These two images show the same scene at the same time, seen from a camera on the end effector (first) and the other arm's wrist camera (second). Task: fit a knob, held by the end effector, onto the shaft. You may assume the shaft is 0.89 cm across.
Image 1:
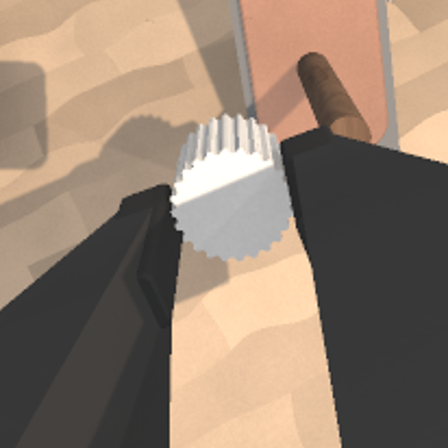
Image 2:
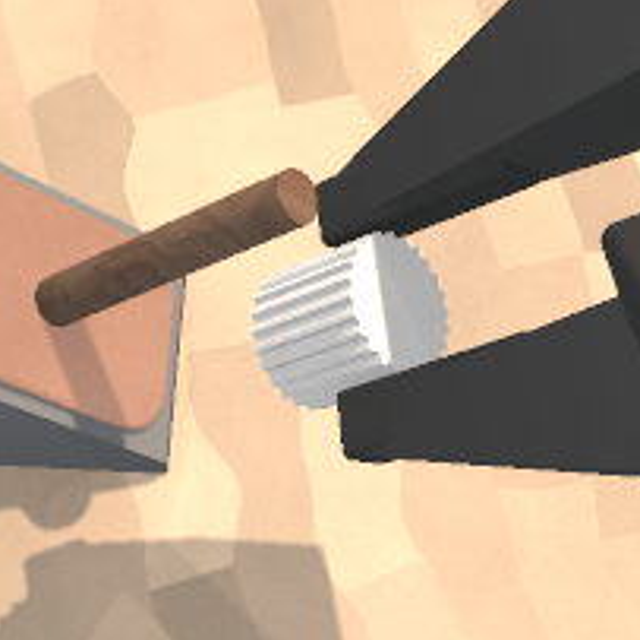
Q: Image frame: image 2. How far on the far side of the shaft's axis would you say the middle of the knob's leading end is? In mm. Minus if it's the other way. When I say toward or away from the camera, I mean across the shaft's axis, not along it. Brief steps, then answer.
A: Image 2: leading end at (302, 339), shaft at (298, 196)
Image 1: leading end at (231, 165), shaft at (348, 138)
Let g be the gap along the axis, d the offset away from image 2's camera, and s the offset downward in image 2
s ≈ 19.6 mm
In image 2 it looks -7.7 mm out along the axis: 0.77 g + 0.64 d - 0.03 s = -7.7
In image 1 it looks -5.2 mm out along the axis: 0.36 g + 0.89 d + 0.27 s = -5.2
Solving: g = 0.8 mm, d = -12.1 mm
Final answer: -12.1
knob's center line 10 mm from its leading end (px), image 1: (232, 185)
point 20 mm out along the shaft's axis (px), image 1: (368, 177)
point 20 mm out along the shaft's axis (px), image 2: (398, 153)
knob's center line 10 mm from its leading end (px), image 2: (352, 321)
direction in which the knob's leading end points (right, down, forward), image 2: [-0.71, 0.29, 0.64]
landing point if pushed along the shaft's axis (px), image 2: (297, 341)
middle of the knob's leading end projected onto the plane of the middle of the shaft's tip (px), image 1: (231, 163)
